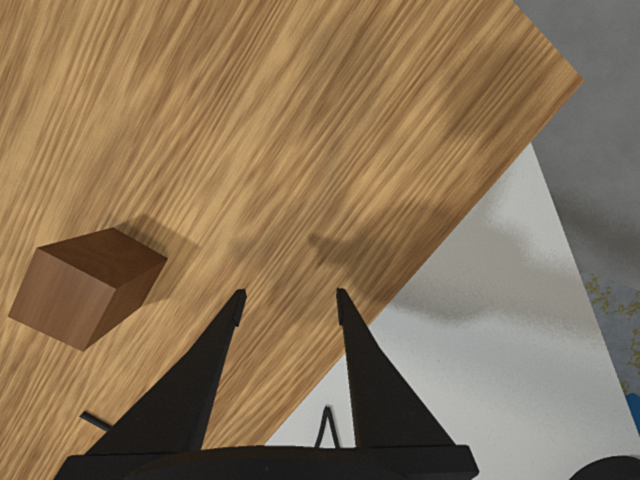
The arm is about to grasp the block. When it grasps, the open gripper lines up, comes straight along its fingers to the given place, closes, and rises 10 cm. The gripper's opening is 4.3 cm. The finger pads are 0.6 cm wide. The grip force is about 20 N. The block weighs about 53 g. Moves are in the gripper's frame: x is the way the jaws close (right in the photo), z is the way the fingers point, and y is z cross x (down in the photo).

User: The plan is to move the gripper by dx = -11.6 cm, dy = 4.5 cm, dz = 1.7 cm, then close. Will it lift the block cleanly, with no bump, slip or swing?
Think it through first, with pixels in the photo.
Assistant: Open fingertips: [76, 324] and [146, 323]
Their height above the table: 2.9 cm
Way in: clear.
The fingers overlap it by 1.9 cm from their tips.
They meet a corner or a slope.
That's too steep for friction to hold.
Answer: No.
